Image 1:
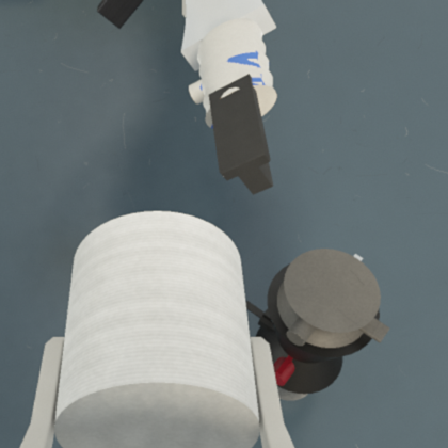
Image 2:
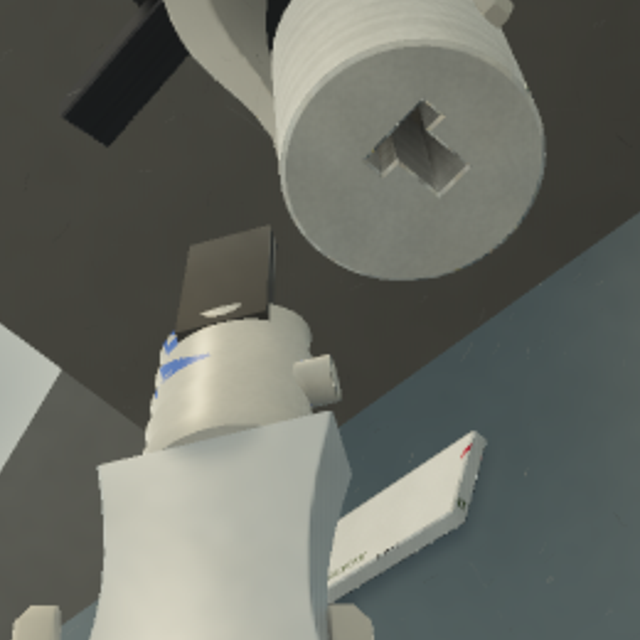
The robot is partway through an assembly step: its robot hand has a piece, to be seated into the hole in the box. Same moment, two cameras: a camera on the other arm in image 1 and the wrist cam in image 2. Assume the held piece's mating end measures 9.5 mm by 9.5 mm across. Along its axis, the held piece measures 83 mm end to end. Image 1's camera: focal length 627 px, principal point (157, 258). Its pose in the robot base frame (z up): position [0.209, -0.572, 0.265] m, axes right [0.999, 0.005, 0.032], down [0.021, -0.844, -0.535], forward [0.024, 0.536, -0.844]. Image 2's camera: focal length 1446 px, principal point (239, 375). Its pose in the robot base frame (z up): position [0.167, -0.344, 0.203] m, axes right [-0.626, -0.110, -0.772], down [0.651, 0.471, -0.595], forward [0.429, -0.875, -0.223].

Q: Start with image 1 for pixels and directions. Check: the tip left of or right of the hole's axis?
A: Right
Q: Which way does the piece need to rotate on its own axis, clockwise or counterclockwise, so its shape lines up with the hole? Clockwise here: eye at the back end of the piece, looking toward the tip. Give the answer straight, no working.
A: Counterclockwise
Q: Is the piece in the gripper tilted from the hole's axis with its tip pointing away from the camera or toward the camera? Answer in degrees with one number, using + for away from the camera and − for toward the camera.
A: 6
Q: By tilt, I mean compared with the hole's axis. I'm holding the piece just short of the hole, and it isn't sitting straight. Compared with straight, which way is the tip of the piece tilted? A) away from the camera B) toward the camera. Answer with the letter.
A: A
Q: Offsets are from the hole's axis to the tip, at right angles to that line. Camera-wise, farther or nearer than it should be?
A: Nearer
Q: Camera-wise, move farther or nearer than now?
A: Farther
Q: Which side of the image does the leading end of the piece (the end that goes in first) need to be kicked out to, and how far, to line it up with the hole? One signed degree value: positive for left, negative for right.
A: 2°
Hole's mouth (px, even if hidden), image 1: (147, 268)
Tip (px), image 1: (252, 177)
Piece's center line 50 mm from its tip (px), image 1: (224, 22)
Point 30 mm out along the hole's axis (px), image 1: (148, 165)
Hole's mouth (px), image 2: (424, 156)
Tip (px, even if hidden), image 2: (242, 270)
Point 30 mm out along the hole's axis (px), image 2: (458, 283)
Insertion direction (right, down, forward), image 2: [-0.01, -0.56, 0.83]
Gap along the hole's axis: 13.1 mm
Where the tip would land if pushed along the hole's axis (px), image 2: (240, 217)
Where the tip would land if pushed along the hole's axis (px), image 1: (260, 226)
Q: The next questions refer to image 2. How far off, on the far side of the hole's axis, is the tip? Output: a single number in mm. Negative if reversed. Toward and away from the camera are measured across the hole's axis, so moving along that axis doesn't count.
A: 4.4
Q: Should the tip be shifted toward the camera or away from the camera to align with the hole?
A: Toward
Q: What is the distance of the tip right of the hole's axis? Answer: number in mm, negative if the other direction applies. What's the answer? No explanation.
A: -22.8
